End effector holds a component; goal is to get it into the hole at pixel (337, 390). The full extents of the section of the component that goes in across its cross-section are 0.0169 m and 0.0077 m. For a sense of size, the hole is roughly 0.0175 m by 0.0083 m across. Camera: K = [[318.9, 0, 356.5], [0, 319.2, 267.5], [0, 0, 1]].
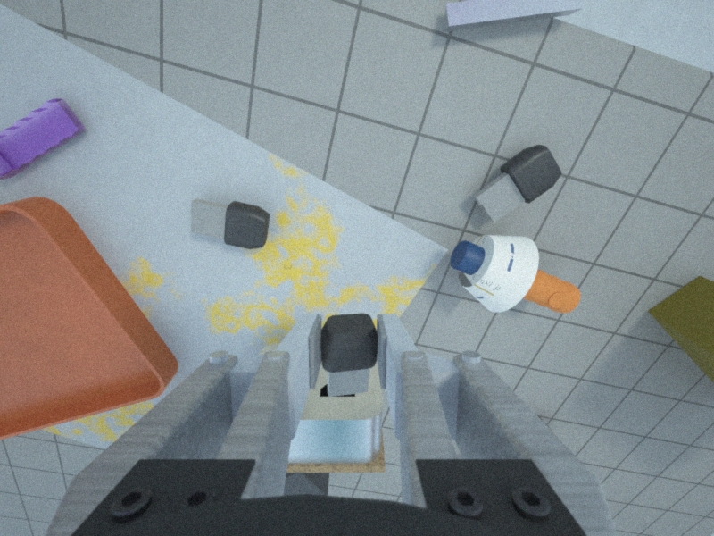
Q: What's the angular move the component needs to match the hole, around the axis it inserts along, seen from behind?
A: 10 degrees clockwise
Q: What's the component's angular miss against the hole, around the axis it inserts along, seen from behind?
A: 10 degrees counterclockwise
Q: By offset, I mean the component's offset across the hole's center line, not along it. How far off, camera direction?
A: 15.6 mm too close to the camera.
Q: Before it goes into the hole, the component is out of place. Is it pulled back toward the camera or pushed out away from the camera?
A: Pulled back
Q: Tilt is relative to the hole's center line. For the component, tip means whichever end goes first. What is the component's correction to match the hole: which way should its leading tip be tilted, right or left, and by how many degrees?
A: Right, 3 degrees
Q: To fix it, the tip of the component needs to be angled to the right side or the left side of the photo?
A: It needs to be angled to the right side.
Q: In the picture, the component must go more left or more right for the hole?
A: More left
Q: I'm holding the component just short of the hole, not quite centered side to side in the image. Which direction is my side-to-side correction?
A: Leftward.
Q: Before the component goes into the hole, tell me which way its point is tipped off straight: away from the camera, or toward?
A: Away
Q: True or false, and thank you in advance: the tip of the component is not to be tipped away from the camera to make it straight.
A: True
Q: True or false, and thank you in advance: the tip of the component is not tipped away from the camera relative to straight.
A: False
